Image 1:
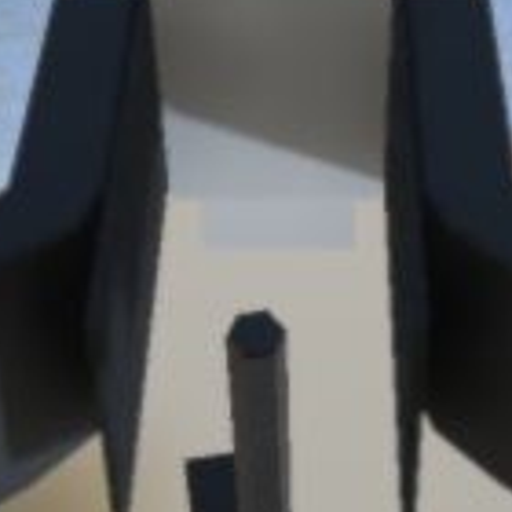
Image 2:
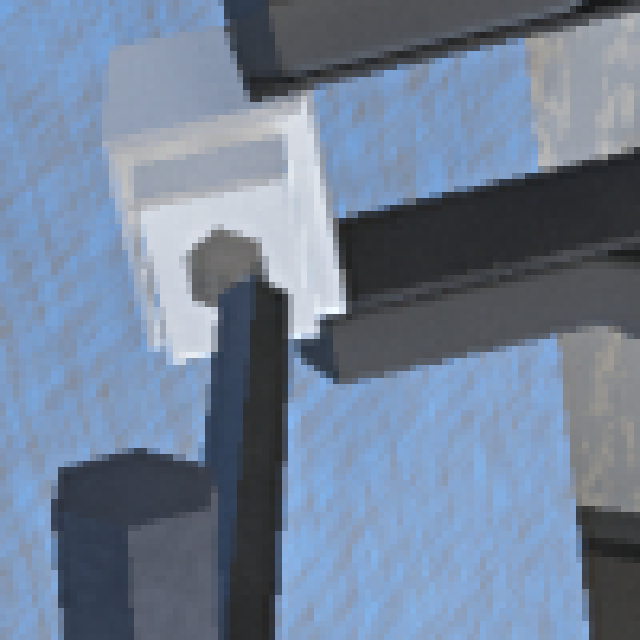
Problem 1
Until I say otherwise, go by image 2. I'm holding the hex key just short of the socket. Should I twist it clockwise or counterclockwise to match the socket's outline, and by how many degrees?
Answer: Counterclockwise, 10 degrees.
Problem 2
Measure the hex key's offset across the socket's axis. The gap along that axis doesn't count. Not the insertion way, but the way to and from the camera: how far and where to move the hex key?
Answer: 2.1 mm farther from the camera
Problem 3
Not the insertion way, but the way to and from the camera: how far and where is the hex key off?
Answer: 2.1 mm too close to the camera
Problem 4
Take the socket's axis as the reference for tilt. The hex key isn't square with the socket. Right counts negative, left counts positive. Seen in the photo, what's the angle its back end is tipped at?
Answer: 3°
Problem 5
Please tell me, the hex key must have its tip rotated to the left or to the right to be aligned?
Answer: To the left.
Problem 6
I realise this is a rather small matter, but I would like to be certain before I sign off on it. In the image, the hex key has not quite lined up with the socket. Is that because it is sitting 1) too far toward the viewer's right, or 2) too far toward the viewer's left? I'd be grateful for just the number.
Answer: 1
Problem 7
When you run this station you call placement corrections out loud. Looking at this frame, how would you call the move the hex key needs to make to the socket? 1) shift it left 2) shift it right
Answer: 1
